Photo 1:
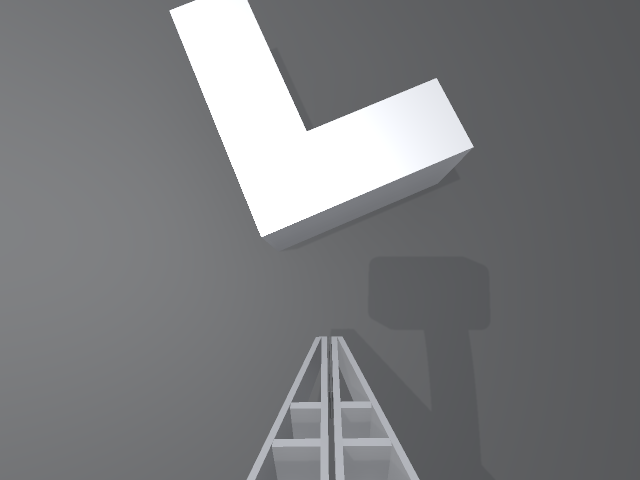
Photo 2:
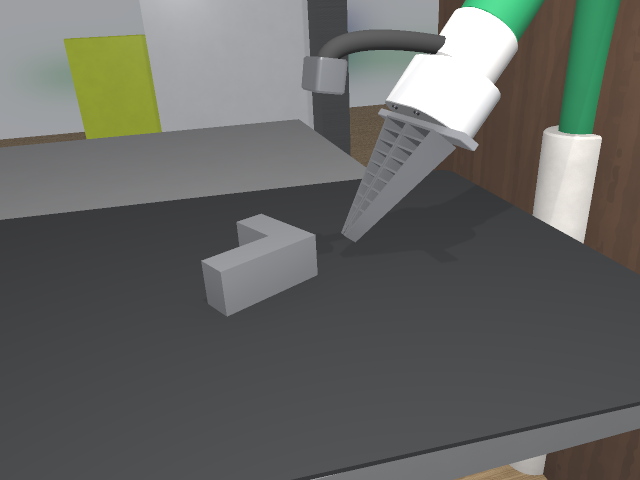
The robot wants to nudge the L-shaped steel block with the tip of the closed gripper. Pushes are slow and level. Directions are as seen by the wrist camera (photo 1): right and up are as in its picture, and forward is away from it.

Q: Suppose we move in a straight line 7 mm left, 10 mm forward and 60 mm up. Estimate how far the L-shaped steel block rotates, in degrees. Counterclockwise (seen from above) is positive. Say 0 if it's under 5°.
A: 0

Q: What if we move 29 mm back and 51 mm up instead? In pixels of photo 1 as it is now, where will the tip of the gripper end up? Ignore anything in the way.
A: (332, 172)

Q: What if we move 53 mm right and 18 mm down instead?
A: (494, 405)
